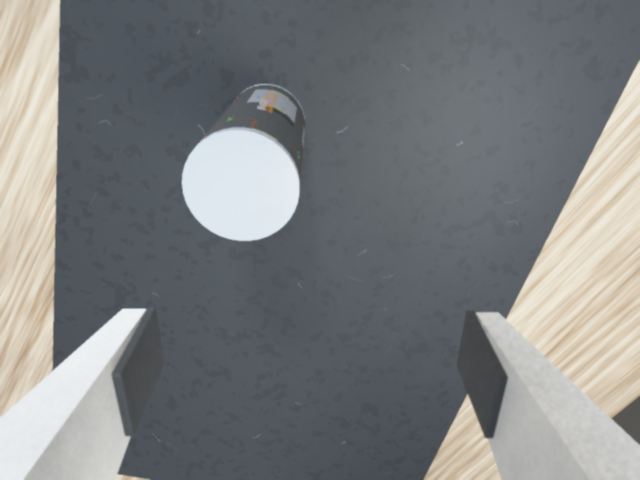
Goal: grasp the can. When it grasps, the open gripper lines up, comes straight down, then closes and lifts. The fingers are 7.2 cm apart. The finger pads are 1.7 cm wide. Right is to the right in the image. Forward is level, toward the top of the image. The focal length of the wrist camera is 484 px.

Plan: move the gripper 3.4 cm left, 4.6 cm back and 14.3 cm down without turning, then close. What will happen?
The fingers miss it, and close on air.

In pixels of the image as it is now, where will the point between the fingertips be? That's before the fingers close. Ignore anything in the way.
(251, 242)

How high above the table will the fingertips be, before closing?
10.4 cm

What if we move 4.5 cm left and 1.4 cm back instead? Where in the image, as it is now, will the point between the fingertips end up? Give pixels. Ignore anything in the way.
(132, 383)

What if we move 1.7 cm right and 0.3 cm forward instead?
(382, 326)

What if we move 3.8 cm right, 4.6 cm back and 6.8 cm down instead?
(407, 325)
